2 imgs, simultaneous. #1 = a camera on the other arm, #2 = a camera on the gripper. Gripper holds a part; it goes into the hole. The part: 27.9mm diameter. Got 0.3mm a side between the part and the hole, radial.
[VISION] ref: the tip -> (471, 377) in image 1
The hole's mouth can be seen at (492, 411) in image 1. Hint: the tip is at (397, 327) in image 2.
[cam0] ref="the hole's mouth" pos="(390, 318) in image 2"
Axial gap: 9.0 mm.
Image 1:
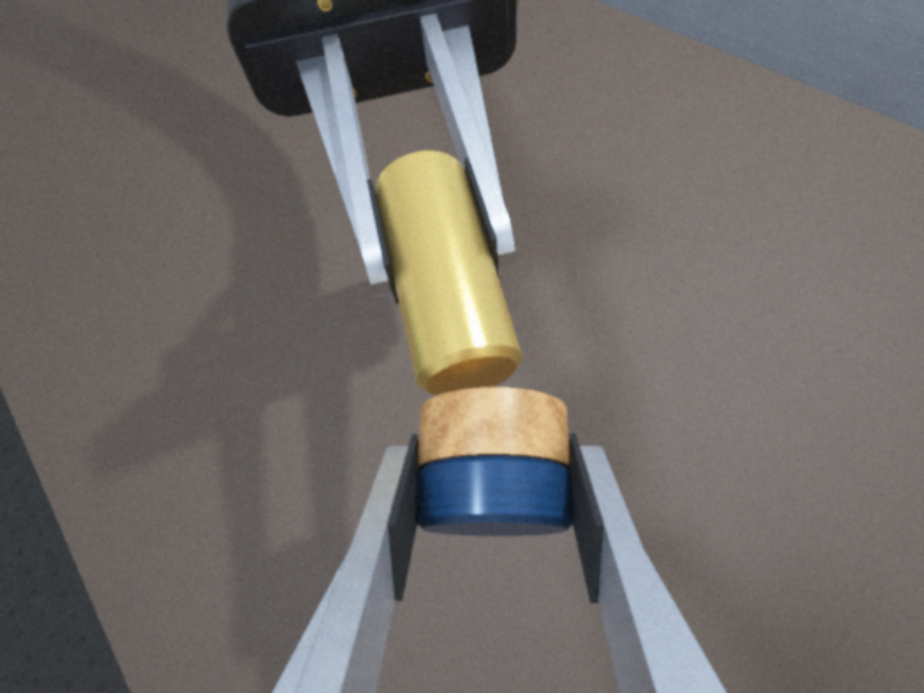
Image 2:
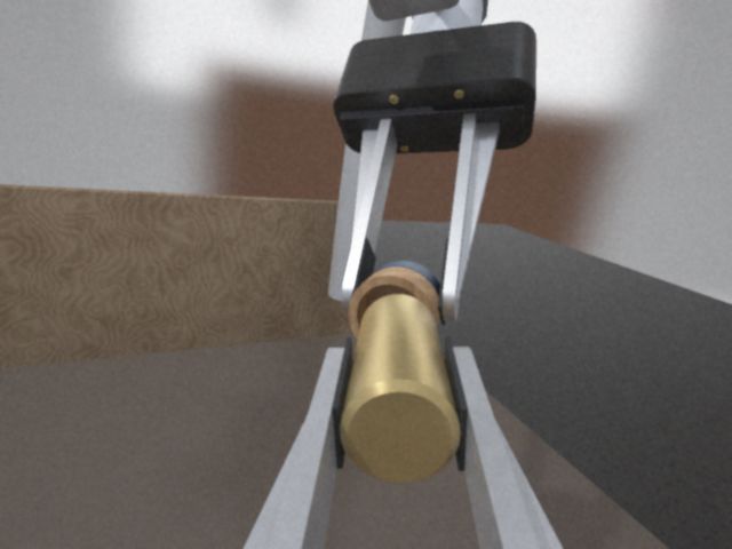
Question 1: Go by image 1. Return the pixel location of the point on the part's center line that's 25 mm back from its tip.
(449, 295)
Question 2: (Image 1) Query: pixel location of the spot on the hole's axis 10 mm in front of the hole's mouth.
(492, 373)
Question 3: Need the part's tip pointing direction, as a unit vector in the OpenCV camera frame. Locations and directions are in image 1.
[0.23, 0.88, -0.42]
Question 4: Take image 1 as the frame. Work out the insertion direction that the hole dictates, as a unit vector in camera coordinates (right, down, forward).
[-0.01, 0.91, -0.40]
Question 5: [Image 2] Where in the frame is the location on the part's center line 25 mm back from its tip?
(398, 357)
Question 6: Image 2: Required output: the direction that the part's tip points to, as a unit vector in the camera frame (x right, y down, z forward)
[0.07, -0.26, 0.96]
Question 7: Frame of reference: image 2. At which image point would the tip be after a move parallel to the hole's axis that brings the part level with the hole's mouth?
(403, 319)
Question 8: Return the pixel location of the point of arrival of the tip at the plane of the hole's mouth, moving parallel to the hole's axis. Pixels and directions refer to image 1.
(471, 411)
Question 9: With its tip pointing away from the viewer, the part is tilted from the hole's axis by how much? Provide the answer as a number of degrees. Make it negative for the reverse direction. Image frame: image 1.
-1
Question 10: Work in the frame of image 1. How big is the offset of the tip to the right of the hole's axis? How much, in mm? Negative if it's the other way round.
-5.3
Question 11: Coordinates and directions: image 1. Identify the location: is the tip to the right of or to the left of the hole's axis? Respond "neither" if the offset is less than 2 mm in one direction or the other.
left
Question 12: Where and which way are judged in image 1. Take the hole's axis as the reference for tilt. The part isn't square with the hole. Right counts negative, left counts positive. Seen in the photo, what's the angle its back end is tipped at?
14°
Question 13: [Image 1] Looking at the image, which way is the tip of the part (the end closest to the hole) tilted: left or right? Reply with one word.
right
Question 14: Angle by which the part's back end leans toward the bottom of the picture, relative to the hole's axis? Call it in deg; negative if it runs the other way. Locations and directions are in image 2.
0
